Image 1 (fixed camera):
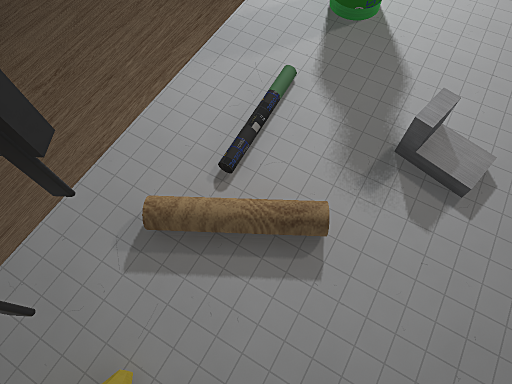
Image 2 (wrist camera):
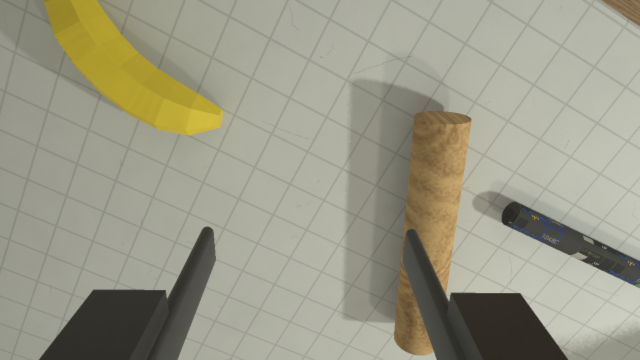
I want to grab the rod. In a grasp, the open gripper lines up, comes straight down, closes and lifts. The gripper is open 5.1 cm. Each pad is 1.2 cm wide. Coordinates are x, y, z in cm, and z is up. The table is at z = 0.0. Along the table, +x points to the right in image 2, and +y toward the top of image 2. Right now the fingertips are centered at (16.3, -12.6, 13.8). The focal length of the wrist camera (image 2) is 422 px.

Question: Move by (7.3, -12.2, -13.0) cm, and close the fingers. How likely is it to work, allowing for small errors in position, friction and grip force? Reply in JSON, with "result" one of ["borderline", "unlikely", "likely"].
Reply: {"result": "likely"}

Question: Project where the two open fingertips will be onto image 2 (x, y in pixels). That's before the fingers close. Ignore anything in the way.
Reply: (384, 300) and (459, 300)

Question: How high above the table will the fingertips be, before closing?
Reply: 0.8 cm

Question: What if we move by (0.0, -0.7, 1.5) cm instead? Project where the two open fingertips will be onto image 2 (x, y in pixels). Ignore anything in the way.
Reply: (205, 301) and (413, 303)

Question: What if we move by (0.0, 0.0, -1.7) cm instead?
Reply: (227, 215) and (392, 218)

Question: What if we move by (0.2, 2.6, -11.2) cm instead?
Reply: (263, 80) and (366, 82)

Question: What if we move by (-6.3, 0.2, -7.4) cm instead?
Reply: (106, 151) and (225, 153)
